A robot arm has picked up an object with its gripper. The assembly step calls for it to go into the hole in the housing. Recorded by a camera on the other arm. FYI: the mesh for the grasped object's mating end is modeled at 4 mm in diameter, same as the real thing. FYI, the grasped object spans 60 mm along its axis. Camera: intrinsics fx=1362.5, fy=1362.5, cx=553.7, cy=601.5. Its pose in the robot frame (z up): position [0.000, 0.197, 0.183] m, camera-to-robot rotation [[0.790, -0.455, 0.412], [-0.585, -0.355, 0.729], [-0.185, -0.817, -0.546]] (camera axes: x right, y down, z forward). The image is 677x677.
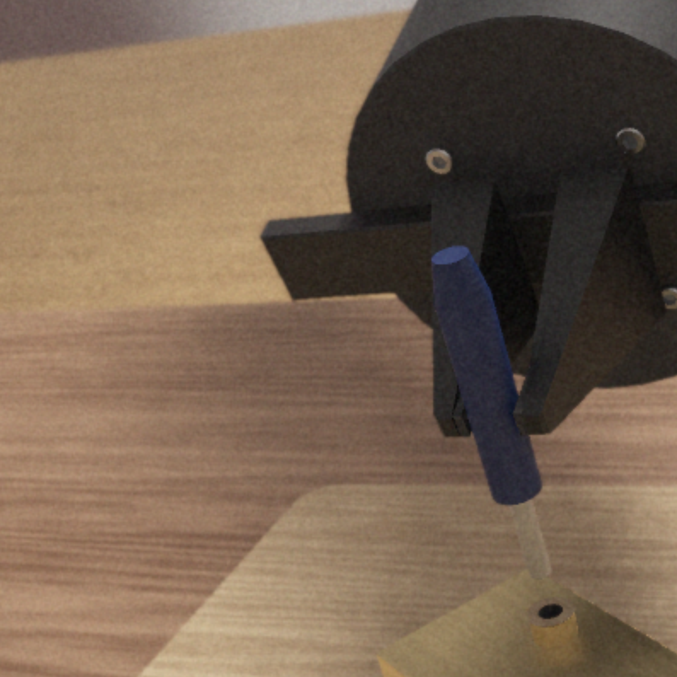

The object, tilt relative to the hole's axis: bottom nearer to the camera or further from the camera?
further
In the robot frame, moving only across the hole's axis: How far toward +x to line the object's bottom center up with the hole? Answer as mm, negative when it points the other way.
+0.4
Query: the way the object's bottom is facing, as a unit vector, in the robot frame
[0.08, 0.06, -1.00]
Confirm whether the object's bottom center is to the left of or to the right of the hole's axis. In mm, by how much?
left, 0.2 mm
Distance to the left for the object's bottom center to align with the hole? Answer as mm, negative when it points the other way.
-0.2
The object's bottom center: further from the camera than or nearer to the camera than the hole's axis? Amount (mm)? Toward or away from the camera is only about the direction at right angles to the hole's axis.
nearer, 0.5 mm
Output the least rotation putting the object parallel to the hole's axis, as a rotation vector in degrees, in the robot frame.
[-3, 4, 0]
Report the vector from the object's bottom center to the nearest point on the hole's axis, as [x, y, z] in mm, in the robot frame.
[0.4, 0.3, 0.0]
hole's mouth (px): [550, 611]
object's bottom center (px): [541, 574]
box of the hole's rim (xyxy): [537, 604, 563, 619]
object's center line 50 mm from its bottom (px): [467, 315]
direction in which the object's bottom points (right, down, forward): [0.21, 0.76, 0.62]
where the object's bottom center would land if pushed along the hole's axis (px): [549, 613]
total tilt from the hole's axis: 5°
